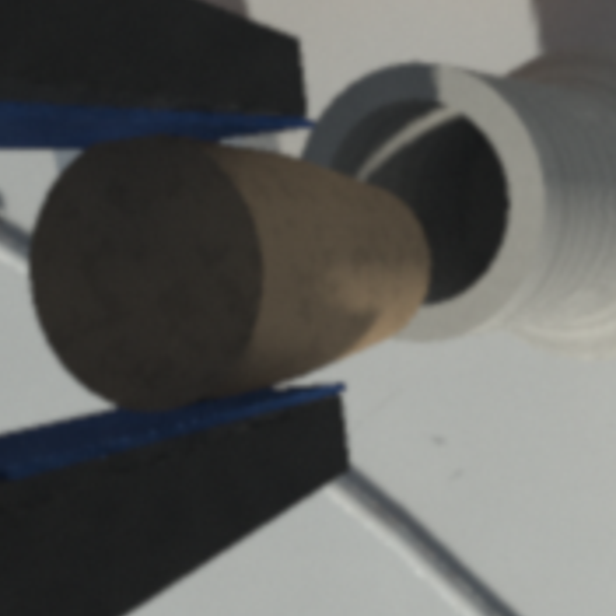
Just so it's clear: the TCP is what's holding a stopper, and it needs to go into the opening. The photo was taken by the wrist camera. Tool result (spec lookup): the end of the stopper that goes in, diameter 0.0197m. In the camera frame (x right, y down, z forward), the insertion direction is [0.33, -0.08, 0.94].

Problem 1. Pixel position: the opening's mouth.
(415, 203)
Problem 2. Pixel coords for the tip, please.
(357, 265)
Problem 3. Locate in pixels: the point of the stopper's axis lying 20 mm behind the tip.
(233, 269)
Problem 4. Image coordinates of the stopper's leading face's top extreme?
(354, 184)
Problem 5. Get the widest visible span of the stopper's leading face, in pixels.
161
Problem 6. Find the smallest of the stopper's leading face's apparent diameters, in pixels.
141
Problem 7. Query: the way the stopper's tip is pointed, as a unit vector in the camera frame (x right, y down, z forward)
[0.33, -0.06, 0.94]
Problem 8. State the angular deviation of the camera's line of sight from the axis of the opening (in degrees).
28
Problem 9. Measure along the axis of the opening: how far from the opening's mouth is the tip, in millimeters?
6 mm
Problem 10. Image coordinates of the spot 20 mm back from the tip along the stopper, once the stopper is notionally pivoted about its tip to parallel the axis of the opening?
(233, 273)
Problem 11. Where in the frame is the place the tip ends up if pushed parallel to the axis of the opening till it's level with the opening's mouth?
(389, 262)
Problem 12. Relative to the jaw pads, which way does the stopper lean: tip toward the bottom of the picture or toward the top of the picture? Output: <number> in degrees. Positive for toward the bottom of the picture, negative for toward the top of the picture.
2
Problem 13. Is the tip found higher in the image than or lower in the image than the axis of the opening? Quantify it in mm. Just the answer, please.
6 mm lower
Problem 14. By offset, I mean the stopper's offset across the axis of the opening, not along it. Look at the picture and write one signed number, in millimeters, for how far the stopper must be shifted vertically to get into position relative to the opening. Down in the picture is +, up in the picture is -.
-6 mm
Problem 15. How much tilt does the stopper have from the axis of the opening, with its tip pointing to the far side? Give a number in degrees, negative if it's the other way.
0
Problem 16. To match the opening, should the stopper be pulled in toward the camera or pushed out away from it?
Pulled in
